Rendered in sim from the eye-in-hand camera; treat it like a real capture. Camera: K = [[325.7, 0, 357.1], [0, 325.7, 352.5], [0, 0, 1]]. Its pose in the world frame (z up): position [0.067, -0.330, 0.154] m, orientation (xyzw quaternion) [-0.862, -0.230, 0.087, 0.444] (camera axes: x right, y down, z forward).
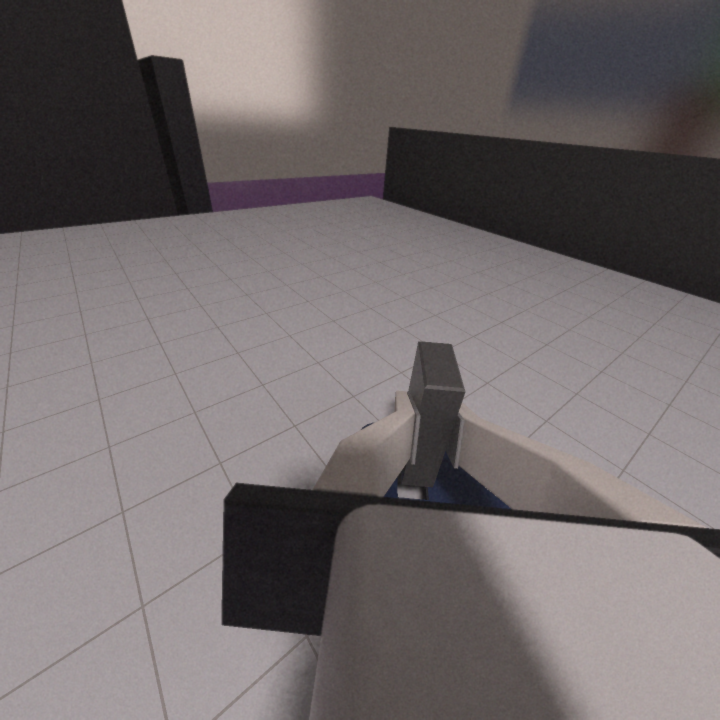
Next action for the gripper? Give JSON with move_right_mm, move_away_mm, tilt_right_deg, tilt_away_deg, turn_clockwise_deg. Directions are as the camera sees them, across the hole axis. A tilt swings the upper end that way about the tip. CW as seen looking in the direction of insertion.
{"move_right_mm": -0.2, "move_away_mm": -0.1, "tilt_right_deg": 0, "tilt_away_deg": 0, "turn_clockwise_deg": 0}
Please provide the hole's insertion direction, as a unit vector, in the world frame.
[0.00, 0.00, -1.00]
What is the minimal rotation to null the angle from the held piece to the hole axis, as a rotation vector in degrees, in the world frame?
[0, 0, 0]
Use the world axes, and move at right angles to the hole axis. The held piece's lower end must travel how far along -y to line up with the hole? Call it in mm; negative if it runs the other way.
0.1
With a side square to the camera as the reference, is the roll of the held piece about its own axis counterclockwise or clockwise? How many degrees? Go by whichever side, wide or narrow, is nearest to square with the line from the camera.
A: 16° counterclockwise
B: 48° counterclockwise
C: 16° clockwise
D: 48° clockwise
A
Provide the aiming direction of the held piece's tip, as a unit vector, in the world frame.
[0.00, 0.00, -1.00]
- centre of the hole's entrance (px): (411,471)
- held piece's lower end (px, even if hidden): (414,460)
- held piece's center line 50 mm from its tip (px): (436,378)
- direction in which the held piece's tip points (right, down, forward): [-0.05, 0.80, 0.59]
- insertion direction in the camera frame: [-0.05, 0.80, 0.59]
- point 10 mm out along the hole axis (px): (414,458)
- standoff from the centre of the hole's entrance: 8.6 mm
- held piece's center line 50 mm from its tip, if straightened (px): (436,377)
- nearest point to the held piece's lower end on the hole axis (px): (414,460)
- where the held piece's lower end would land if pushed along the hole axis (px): (411,471)
